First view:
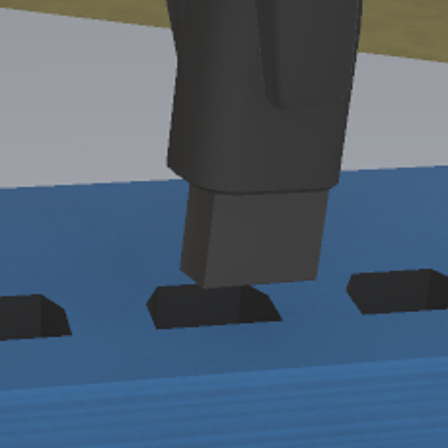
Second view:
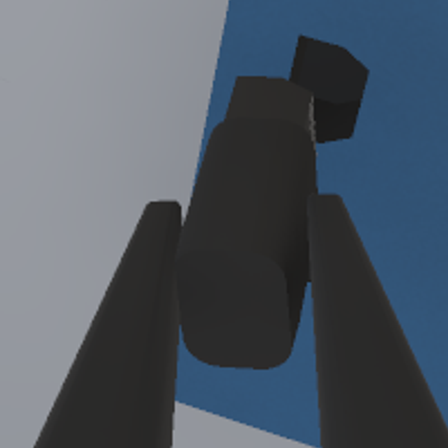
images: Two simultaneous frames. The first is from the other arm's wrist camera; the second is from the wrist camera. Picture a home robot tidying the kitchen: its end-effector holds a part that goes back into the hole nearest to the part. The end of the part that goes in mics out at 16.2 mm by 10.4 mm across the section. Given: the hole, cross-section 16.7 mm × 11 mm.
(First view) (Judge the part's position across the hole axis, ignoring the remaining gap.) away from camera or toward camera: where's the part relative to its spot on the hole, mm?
toward camera, 3.9 mm
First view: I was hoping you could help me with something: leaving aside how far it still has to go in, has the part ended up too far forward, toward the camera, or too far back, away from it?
forward
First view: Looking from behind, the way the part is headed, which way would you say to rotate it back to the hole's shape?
Clockwise.
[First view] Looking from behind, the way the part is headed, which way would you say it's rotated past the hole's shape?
Counterclockwise.
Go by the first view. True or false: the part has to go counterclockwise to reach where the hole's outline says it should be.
False.
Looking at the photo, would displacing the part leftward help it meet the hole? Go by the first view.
Yes
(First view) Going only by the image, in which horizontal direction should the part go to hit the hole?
Leftward
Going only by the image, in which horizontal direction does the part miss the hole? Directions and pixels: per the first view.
Rightward
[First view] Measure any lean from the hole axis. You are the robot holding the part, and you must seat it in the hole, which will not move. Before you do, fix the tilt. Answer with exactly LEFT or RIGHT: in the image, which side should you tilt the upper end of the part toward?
LEFT
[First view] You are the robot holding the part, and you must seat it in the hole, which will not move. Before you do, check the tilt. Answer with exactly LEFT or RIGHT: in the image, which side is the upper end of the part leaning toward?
RIGHT
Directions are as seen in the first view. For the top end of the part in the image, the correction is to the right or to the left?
left
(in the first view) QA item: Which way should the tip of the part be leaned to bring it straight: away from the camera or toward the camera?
The tip should be leaned 7.9° away from the camera.
